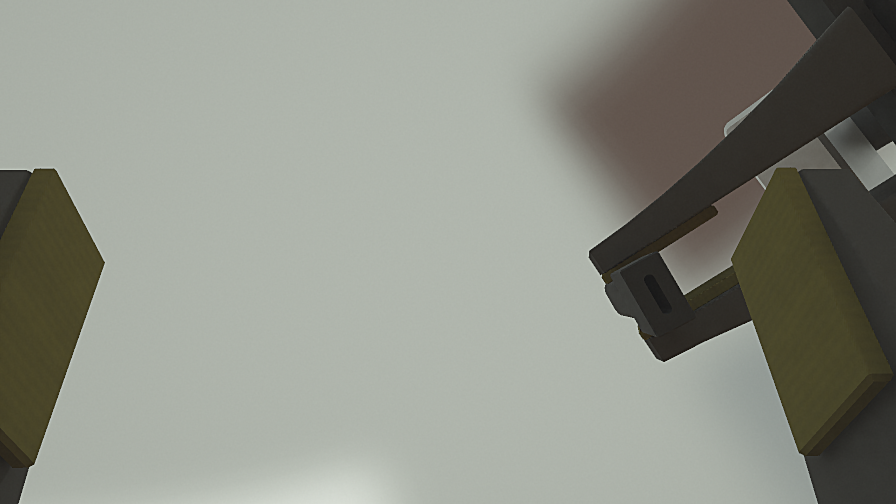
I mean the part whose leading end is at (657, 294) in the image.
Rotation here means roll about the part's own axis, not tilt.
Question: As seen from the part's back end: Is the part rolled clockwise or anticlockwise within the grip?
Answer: anticlockwise
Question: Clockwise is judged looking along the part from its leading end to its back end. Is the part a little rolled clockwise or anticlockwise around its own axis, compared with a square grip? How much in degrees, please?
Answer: clockwise, 4°
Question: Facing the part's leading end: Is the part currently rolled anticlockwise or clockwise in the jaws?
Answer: clockwise
